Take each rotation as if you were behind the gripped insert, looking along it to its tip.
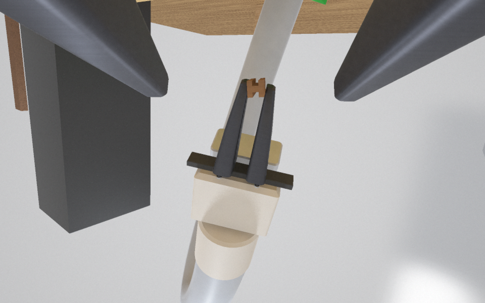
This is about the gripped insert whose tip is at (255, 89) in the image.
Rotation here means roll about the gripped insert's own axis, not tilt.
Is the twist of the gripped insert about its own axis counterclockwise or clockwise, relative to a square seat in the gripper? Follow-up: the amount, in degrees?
Clockwise, 15 deg
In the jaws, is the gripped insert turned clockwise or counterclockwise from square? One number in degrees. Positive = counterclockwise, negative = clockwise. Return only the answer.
-15
